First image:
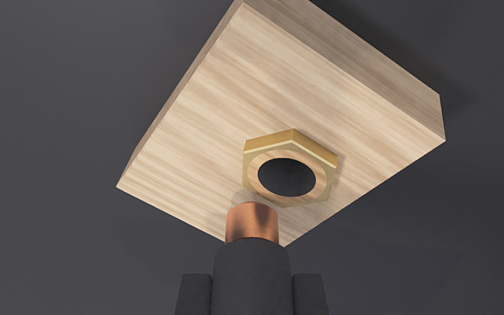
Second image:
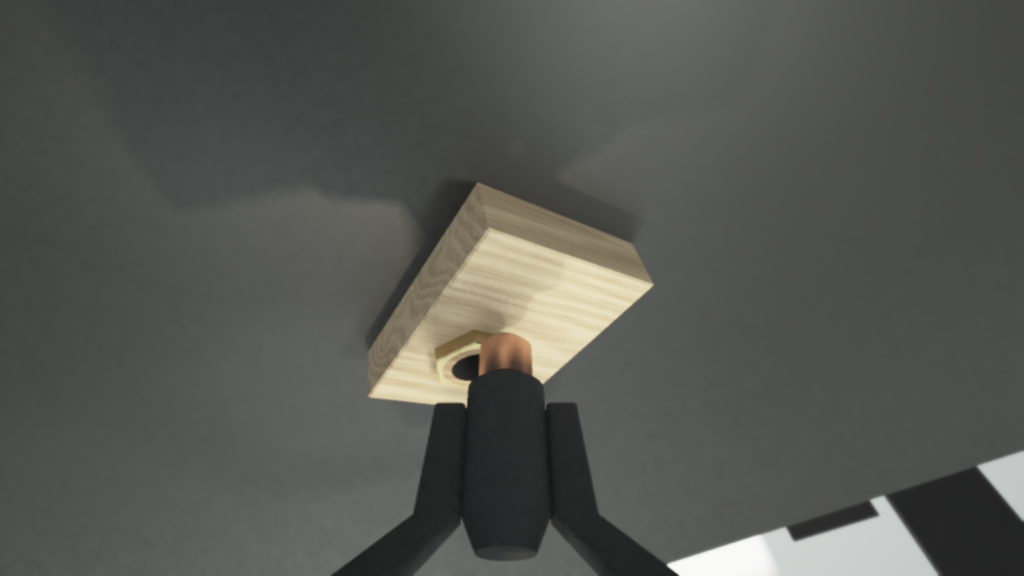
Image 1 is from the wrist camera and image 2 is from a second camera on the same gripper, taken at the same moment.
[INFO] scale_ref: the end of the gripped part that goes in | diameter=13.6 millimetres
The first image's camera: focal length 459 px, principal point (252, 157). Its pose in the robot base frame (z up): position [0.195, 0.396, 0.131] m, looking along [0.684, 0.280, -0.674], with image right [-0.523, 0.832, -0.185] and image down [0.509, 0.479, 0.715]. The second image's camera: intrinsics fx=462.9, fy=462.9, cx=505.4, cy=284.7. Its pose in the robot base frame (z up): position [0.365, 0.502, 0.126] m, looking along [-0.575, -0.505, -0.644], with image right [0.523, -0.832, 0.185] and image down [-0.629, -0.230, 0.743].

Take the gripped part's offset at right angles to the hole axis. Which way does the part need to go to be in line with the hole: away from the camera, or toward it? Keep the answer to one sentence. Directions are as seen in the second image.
It needs to go away from the camera.
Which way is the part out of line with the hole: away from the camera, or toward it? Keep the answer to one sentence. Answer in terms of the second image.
It is out of line toward the camera.
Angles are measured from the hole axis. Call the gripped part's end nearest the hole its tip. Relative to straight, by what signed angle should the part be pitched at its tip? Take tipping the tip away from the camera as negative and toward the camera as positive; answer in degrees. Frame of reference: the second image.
+2.1°
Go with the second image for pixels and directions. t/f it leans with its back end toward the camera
true
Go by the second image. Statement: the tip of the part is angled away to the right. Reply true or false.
true
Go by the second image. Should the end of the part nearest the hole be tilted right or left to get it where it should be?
left
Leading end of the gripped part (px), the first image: (252, 211)
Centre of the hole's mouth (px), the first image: (286, 178)
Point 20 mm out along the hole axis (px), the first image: (273, 247)
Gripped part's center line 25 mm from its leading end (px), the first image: (252, 302)
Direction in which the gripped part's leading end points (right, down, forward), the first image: [0.00, -0.74, 0.67]
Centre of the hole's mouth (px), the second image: (476, 367)
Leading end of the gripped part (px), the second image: (505, 343)
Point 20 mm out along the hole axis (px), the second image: (487, 434)
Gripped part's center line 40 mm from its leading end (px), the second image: (505, 503)
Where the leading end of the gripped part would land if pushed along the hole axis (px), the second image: (504, 337)
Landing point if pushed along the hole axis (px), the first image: (253, 206)
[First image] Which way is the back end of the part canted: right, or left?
It's canted right.
